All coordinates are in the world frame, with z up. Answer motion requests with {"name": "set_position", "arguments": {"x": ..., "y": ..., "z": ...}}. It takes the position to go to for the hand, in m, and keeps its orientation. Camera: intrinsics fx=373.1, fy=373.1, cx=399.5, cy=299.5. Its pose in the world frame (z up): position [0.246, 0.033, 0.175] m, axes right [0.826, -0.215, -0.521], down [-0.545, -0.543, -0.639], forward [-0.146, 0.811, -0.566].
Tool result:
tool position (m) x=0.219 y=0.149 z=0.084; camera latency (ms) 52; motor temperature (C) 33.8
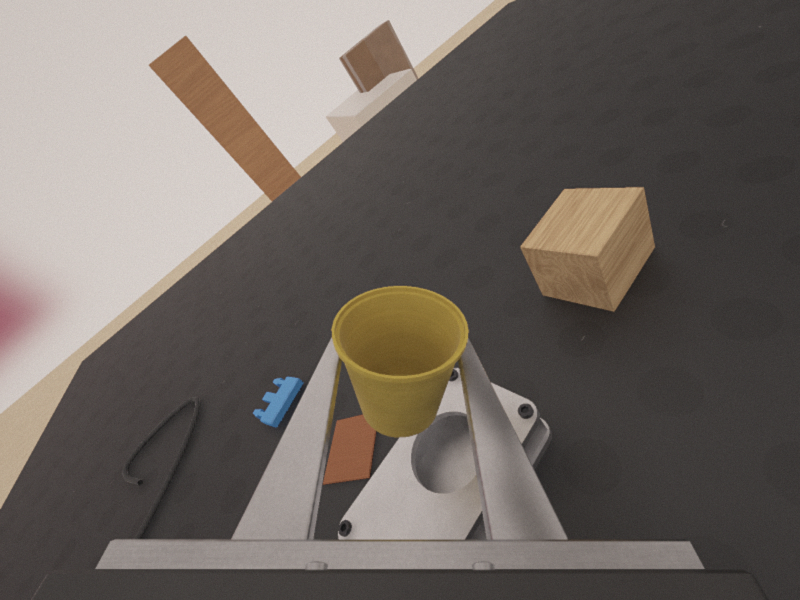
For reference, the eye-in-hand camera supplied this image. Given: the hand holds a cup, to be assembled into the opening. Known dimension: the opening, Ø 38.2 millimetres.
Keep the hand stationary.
{"name": "set_position", "arguments": {"x": 0.219, "y": 0.149, "z": 0.084}}
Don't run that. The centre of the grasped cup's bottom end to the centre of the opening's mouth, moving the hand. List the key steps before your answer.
Now at x=0.219 y=0.149 z=0.084
Move by x=0.002 y=-0.008 z=-0.034
x: 0.219 + 0.002 = 0.221
y: 0.149 - 0.008 = 0.141
z: 0.084 - 0.034 = 0.050
So: {"name": "set_position", "arguments": {"x": 0.221, "y": 0.141, "z": 0.050}}
